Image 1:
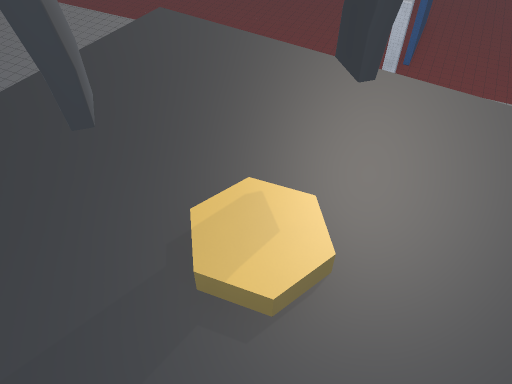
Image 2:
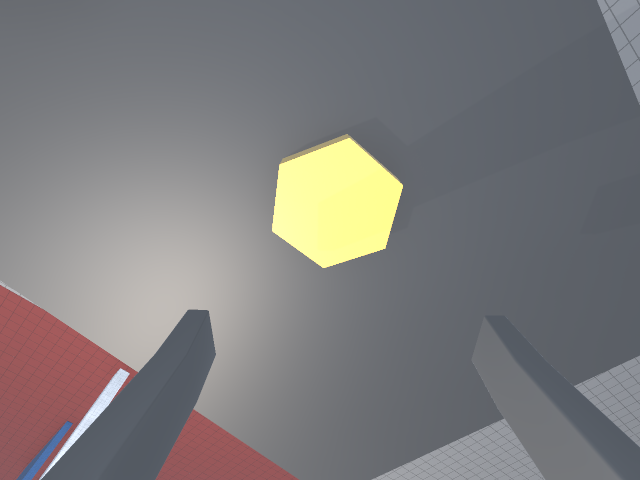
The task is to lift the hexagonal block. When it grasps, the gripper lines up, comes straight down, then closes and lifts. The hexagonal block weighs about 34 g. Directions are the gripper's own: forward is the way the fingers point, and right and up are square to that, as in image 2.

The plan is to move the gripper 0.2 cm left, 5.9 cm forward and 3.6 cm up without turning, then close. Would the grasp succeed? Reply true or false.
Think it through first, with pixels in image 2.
Open fingertips: (236, 196) and (439, 200)
Their height above the table: 0.5 cm
Way in: clear.
The fingers overlap it by 0.8 cm from their tips.
Width at the pads: 6.0 cm
Once gripped, the pads press on it about 5° from head-on.
Weight: about 34 g
Center of mass: (334, 204), 0.3 cm horizontally from the middle of where it's gripped
The pads can hold that.
Answer: true
